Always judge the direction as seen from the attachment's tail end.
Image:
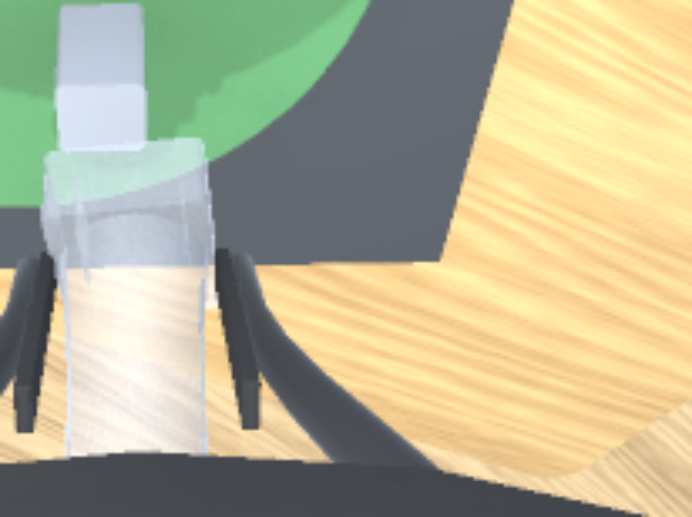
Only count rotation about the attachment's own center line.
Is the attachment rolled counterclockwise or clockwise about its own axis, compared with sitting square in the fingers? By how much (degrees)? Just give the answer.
counterclockwise, 7 degrees
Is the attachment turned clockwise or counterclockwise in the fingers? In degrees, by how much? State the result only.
counterclockwise, 7 degrees
